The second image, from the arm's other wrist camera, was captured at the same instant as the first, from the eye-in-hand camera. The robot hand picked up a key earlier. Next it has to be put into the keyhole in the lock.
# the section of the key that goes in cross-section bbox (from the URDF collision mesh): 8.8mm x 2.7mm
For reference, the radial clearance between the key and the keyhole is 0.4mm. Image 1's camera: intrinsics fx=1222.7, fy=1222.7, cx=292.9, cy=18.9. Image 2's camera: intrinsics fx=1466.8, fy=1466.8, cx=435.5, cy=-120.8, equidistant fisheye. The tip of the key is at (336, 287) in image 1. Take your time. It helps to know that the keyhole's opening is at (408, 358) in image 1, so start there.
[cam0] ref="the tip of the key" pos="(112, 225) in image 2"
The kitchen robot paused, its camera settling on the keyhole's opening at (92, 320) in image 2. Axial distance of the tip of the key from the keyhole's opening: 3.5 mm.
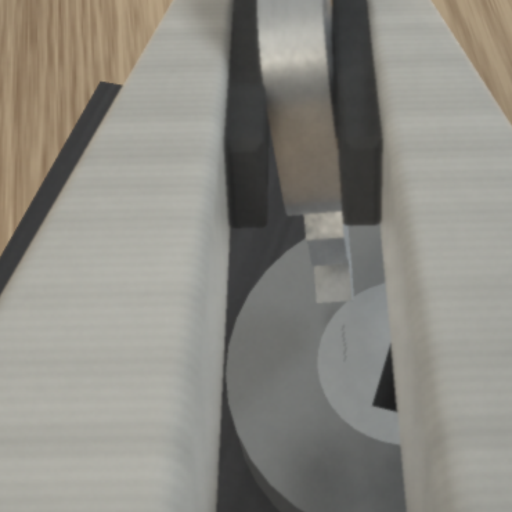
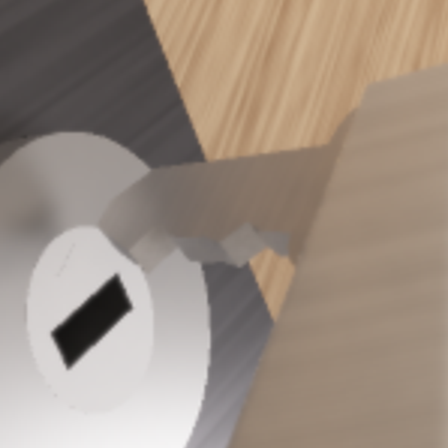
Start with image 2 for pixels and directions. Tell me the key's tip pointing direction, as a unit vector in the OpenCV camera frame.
[-0.87, 0.21, 0.44]
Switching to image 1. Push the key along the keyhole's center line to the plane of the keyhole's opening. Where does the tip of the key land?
(339, 310)
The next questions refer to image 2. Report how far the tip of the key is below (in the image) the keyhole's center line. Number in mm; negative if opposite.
-7.3
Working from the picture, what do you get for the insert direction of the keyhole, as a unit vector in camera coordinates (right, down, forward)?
[-0.87, 0.21, 0.44]
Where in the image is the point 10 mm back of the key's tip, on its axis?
(215, 214)
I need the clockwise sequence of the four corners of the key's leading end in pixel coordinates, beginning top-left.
(110, 200), (129, 224), (115, 249), (96, 225)
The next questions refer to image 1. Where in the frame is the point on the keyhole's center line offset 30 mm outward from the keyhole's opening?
(390, 118)
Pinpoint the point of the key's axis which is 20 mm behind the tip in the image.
(314, 131)
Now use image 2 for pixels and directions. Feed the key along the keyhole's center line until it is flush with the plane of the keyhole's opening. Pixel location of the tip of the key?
(80, 228)
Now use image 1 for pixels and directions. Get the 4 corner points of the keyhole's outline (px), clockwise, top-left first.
(402, 304), (442, 313), (414, 417), (371, 406)
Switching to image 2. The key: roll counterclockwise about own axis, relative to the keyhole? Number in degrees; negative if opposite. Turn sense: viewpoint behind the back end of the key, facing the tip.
19
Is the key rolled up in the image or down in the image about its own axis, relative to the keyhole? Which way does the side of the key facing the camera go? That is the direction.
down
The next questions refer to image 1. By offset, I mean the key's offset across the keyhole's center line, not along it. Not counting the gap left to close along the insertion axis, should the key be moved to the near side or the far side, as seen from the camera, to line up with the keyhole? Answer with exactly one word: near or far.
near
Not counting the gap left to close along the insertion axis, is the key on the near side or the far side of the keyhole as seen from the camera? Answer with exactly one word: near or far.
far
